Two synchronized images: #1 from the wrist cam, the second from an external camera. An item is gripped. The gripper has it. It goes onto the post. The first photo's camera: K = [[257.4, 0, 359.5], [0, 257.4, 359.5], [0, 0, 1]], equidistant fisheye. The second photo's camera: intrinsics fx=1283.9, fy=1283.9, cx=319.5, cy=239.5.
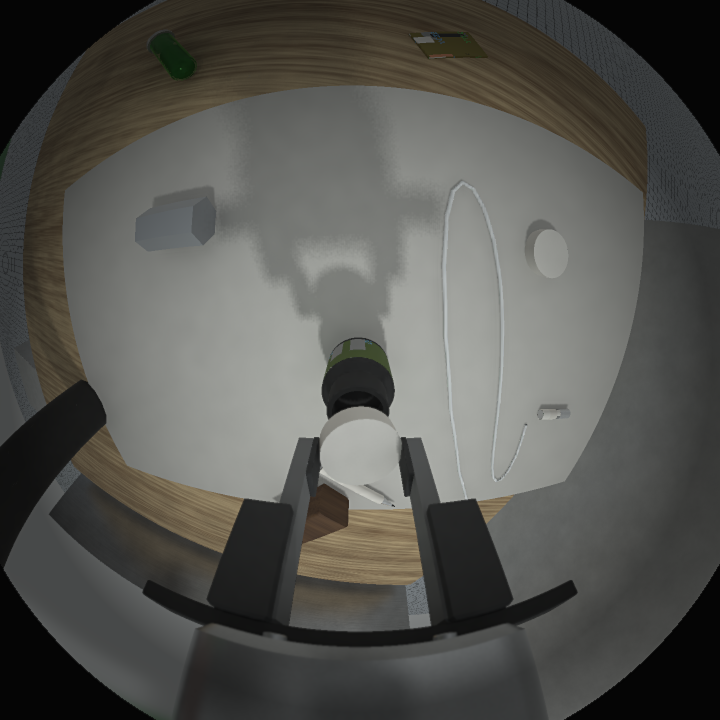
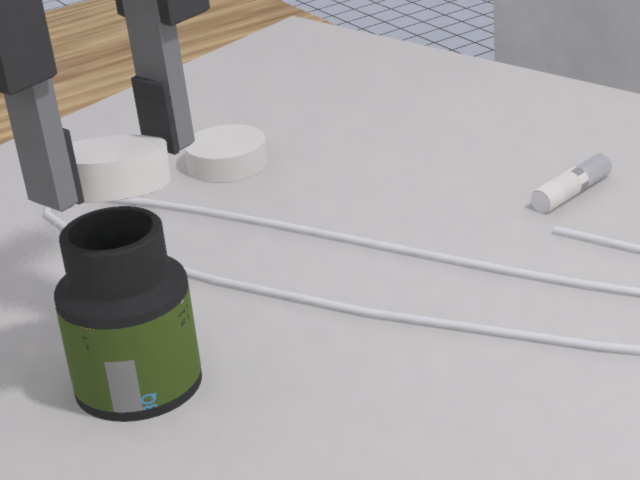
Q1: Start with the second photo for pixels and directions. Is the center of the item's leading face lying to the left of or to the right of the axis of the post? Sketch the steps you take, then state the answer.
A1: Leading end at (111, 186), post at (110, 229)
Gap along the axis ≈ 16.9 mm
Pushed straight on, it lands at (119, 232)
Its miss has a component of 8.8 px right
Scale that way ≈ 3.11 px/mm
Offset = 8.8 / 3.11 = 2.8 mm
Answer: Right
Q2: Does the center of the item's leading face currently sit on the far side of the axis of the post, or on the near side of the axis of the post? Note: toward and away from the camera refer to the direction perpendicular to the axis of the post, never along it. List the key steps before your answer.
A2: The second photo: leading end at (111, 186), post at (110, 229)
The first photo: leading end at (358, 440), post at (357, 413)
Let g be the gap along the axis, d the offset away from the second photo's camera, and s the offset to the right in the second photo
s ≈ 2.8 mm
In the second photo it looks 13.4 mm out along the axis: 0.89 g + 0.46 d = 13.4
In the first photo it looks 13.4 mm out along the axis: 0.57 g - 0.66 d + 0.48 s = 13.4
Solving: g = 16.9 mm, d = -3.6 mm
Answer: Near side
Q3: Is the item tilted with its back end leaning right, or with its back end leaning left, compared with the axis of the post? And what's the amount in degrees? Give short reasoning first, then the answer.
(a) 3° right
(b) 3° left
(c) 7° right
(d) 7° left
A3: Leading end at (111, 186)
10 mm back along its center line: (107, 155)
If it were straight, that would be at (106, 157)
The difference has a component of 1.5 px right
At about 3.22 px/mm, that's 1.5 / 3.22 = 0.5 mm
Its back end leans asin(0.5 / 10) = 3° that way, so its leading end points left
Answer: a
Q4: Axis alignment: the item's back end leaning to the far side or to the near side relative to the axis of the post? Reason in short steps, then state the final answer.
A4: If it were straight, the item would be seen about 65° from end-on
It's seen about 76° from end-on
Its back end leans 76 - 65 = 11° to the far side, so its leading end points to the near side
Answer: Far side
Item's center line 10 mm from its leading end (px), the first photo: (361, 452)
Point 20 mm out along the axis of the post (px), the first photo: (357, 437)
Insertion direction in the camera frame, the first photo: [0.00, -0.39, 0.92]
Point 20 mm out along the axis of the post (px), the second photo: (100, 174)
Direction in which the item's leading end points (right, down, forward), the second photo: [0.08, 0.95, 0.30]
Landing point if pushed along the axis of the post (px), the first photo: (358, 420)
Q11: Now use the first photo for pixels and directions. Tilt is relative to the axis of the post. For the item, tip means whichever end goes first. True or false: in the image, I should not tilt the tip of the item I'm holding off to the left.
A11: True
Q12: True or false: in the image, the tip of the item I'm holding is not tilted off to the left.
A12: False
